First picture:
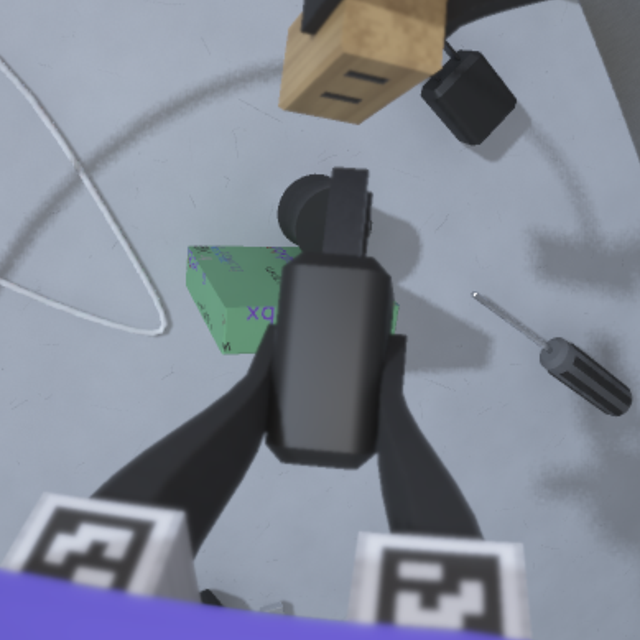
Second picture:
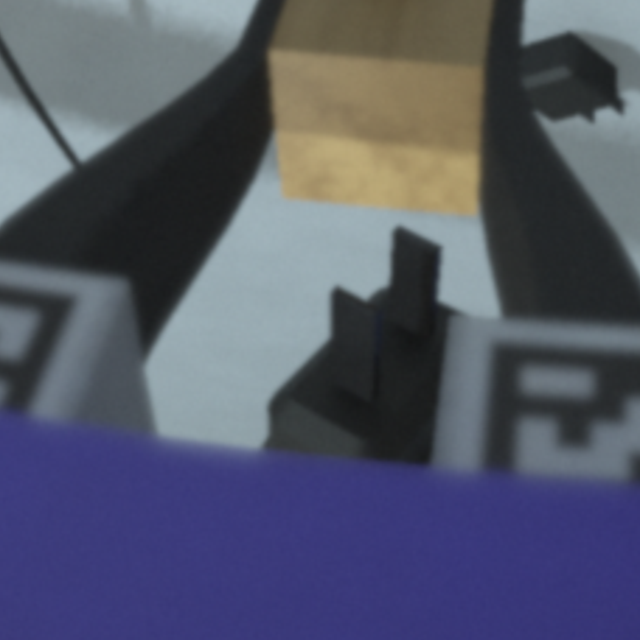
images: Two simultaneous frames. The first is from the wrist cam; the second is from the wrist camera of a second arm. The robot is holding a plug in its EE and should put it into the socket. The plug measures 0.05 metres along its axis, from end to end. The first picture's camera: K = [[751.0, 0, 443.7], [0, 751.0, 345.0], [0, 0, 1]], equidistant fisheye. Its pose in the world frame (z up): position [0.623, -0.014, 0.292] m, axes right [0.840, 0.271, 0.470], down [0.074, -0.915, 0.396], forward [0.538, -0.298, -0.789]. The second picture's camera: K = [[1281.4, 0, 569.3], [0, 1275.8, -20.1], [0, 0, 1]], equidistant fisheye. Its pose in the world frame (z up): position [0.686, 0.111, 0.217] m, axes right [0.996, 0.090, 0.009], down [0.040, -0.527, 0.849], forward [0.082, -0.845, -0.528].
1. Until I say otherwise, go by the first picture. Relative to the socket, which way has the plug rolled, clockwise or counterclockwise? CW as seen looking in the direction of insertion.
Counterclockwise
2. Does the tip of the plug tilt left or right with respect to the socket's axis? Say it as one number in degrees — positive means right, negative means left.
1.5
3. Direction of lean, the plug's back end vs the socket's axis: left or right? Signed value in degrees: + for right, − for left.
-1.5
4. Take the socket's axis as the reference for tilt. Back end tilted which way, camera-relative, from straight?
Toward the camera.
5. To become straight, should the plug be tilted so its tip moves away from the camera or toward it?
It should be tilted so its tip moves toward the camera.
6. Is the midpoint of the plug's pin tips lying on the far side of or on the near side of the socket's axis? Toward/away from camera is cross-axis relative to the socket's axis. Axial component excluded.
Near side
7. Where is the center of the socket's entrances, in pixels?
[353, 88]
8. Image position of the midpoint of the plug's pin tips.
[353, 180]
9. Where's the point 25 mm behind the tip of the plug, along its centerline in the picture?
[339, 317]
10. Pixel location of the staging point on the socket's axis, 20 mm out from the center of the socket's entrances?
[344, 188]
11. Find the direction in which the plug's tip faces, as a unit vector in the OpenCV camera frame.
[0.08, -0.99, 0.11]
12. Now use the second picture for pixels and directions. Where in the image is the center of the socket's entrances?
[391, 112]
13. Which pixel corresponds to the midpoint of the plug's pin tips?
[387, 266]
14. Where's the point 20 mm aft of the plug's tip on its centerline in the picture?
[382, 376]
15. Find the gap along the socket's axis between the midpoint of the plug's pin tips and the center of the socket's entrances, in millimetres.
20
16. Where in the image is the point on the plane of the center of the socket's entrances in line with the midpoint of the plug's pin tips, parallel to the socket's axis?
[384, 141]
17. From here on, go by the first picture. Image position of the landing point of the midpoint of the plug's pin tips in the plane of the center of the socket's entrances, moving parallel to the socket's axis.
[363, 79]
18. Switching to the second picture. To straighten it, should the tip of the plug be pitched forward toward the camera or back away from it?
The tip should be pitched forward toward the camera.
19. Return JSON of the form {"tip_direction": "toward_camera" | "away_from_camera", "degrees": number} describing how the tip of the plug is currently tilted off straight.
{"tip_direction": "away_from_camera", "degrees": 2.4}
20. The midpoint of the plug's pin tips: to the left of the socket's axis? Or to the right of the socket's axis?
Left
